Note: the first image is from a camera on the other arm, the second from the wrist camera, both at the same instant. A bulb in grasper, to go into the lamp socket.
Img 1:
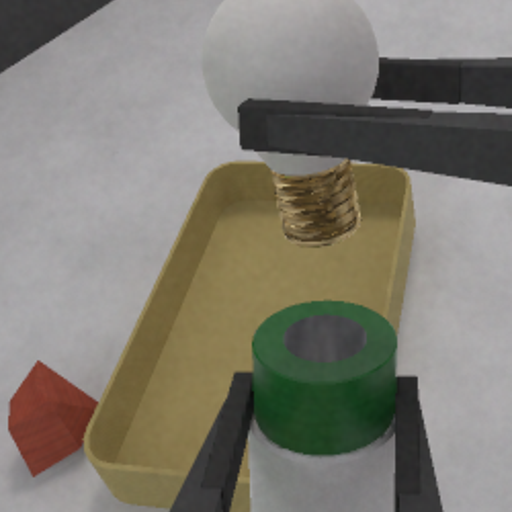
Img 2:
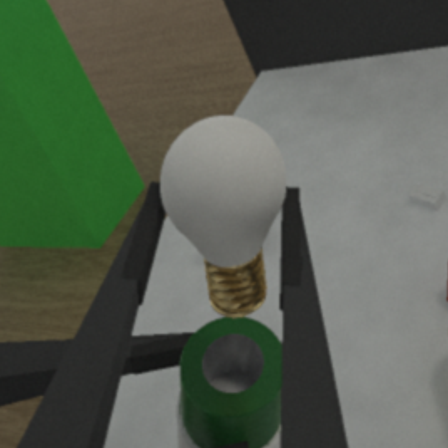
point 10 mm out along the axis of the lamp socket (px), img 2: (233, 338)
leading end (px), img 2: (238, 296)

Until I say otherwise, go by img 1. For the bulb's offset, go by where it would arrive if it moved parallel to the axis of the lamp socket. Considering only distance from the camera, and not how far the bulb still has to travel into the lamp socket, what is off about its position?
It is too far from the camera

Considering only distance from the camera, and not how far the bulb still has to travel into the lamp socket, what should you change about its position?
Move it closer to the camera
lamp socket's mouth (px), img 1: (325, 337)
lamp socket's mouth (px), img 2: (233, 362)

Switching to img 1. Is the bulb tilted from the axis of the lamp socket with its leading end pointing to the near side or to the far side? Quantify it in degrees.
far side, 4.3°
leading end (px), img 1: (322, 227)

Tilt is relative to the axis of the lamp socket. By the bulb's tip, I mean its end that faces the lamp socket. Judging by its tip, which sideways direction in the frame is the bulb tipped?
Right

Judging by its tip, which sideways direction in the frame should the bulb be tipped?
Left
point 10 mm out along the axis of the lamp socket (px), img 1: (325, 297)
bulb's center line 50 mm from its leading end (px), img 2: (218, 138)
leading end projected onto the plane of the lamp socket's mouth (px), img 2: (238, 359)
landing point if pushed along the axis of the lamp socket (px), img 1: (322, 332)
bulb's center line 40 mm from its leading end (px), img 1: (289, 48)
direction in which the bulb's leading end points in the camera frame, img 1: [0.13, 0.91, 0.39]
